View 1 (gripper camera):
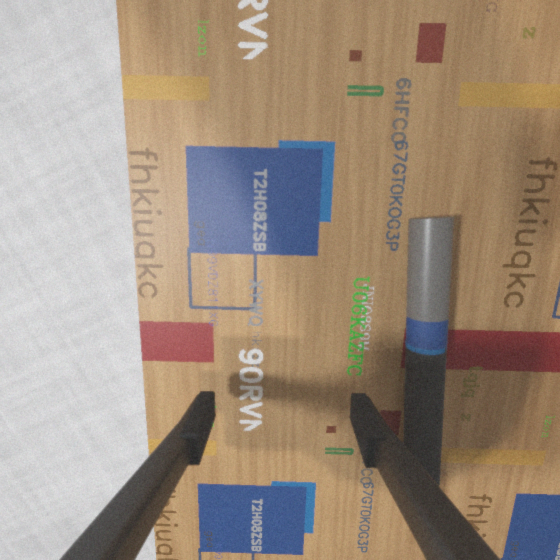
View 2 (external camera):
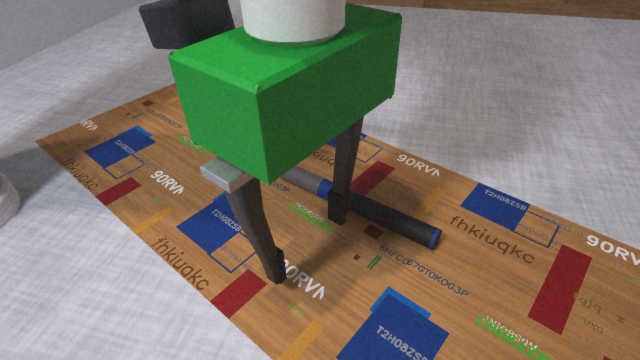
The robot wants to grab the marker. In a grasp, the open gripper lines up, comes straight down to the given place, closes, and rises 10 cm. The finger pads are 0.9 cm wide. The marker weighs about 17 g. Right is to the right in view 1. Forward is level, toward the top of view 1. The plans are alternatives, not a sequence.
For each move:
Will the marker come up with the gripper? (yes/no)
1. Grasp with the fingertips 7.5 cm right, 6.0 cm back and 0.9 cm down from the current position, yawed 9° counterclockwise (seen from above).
yes
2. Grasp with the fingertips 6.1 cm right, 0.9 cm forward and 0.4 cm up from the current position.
no
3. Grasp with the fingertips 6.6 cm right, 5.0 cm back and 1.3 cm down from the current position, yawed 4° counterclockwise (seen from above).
yes
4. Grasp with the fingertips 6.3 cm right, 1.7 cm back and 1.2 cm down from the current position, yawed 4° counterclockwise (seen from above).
yes
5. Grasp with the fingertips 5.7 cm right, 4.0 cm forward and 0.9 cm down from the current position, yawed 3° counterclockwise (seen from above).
yes
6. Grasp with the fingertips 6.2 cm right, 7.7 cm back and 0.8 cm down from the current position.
no
